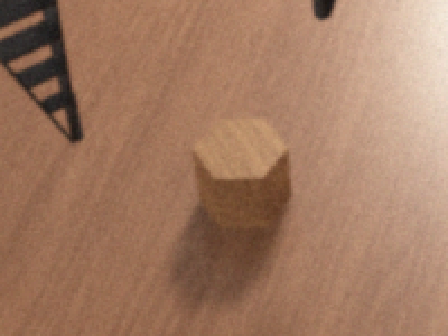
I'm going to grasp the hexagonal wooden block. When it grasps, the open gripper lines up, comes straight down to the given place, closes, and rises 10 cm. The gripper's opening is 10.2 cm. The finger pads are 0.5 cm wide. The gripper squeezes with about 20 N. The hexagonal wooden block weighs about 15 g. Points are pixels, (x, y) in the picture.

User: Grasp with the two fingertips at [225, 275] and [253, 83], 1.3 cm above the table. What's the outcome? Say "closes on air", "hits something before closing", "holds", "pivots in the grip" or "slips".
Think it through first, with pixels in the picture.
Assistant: Way in: clear.
The fingers overlap it by 1.5 cm from their tips.
Width at the pads: 3.1 cm
Once gripped, the pads press on it head-on.
Weight: about 15 g
Center of mass: [242, 173], 0.1 cm horizontally from the middle of where it's gripped
The pads can hold that.
Answer: holds
